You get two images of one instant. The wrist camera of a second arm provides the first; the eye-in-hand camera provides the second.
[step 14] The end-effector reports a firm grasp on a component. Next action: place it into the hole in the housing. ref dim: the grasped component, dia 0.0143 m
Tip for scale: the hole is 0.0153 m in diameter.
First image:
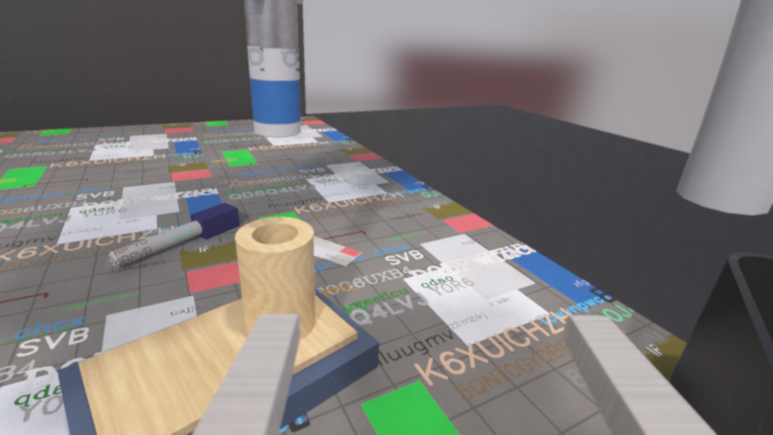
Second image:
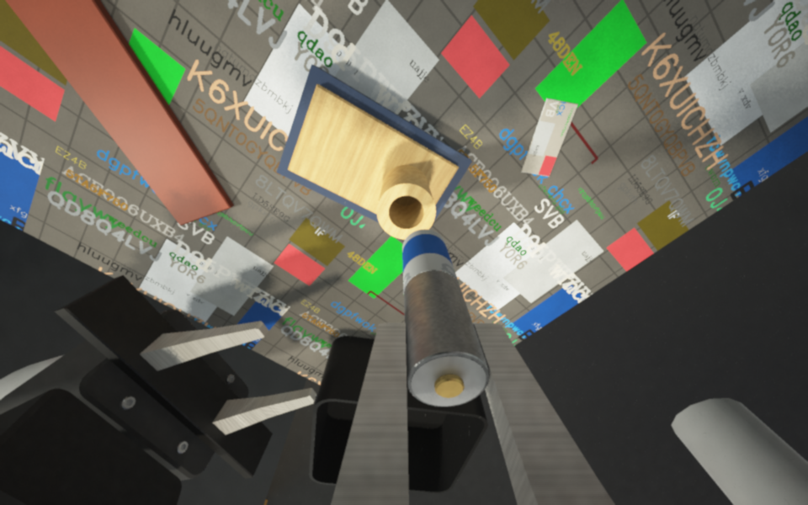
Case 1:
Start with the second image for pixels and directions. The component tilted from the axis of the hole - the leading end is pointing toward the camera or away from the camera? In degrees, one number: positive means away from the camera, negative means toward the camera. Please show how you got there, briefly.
If it were straight, the component would be seen about 28° from end-on
It's seen about 28° from end-on
Its tail end leans 28 - 28 = 0°
=> 0
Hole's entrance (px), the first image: [275, 233]
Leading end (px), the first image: [278, 132]
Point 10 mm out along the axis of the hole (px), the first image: [273, 206]
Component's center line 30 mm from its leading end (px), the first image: [272, 27]
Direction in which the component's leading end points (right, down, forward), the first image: [-0.05, 0.91, 0.41]
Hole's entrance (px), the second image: [406, 212]
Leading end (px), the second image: [423, 248]
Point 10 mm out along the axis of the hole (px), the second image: [406, 221]
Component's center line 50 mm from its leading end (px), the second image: [448, 382]
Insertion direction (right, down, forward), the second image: [-0.01, -0.48, 0.88]
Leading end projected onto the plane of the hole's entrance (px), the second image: [418, 212]
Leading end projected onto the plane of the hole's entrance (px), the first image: [283, 227]
